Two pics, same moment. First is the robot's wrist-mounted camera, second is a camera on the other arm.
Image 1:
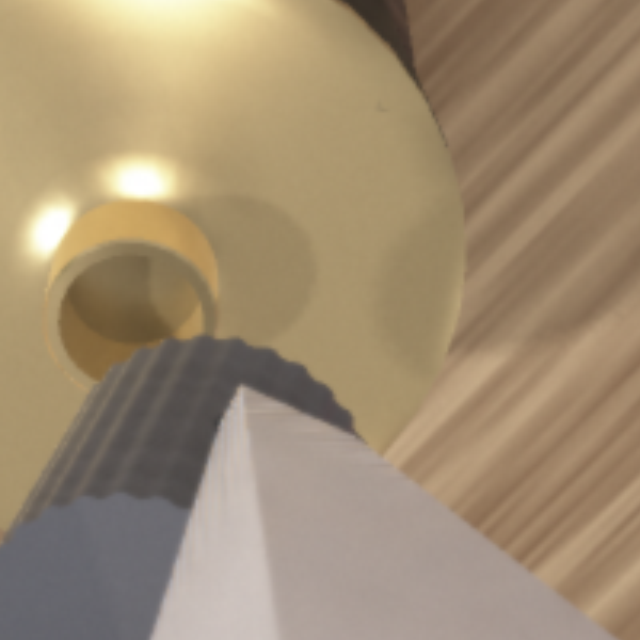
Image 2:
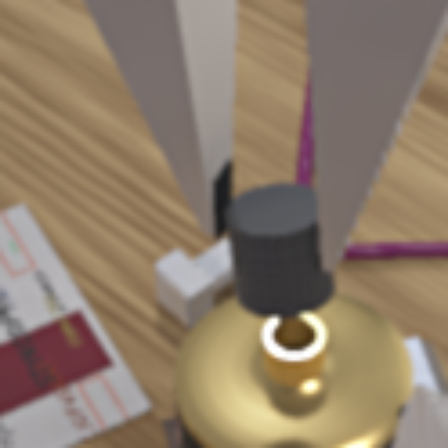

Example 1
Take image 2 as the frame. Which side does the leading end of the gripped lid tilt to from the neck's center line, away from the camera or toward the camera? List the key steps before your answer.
Leading end at (286, 291)
20 mm back along its center line: (276, 212)
If it were straight, that would be at (285, 225)
The difference has a component of 15.1 px away from the camera
At about 3.34 px/mm, that's 15.1 / 3.34 = 4.5 mm
Its back end leans asin(4.5 / 20) = 13° that way, so its leading end points toward the camera
Final answer: Toward
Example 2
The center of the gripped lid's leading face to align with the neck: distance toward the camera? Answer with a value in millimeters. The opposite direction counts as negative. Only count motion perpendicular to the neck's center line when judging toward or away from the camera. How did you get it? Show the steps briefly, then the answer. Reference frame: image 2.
Image 2: leading end at (286, 291), neck at (294, 335)
Image 1: leading end at (220, 473), neck at (130, 322)
Let g be the gap along the axis, d the offset away from image 2's camera, and s the offset to the right in image 2
s ≈ -1.9 mm
In image 2 it looks 9.5 mm out along the axis: 0.66 g + 0.75 d = 9.5
In image 1 it looks 7.1 mm across the axis (right is positive): -1.0 d - 0.02 s = 7.1
Solving: g = 22.4 mm, d = -7.1 mm
Final answer: -7.1
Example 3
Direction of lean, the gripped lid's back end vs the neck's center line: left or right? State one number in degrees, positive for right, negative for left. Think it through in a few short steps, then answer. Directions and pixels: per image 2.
Leading end at (286, 291)
20 mm back along its center line: (276, 212)
If it were straight, that would be at (285, 225)
The difference has a component of 9.3 px left
At about 4.81 px/mm, that's 9.3 / 4.81 = 1.9 mm
Its back end leans asin(1.9 / 20) = 5° that way, so its leading end points right
Final answer: -5
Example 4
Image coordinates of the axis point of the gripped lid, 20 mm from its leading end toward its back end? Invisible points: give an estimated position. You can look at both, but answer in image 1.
(149, 639)
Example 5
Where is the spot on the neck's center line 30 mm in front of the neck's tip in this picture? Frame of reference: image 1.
(117, 491)
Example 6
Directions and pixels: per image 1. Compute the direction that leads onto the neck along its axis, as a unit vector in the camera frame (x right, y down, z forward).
[0.00, -0.32, 0.95]
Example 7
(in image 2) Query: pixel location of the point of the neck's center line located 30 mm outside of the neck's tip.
(294, 244)
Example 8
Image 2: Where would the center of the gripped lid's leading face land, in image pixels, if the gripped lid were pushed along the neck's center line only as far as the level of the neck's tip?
(286, 358)
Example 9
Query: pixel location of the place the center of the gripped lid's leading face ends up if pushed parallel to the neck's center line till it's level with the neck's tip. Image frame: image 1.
(216, 349)
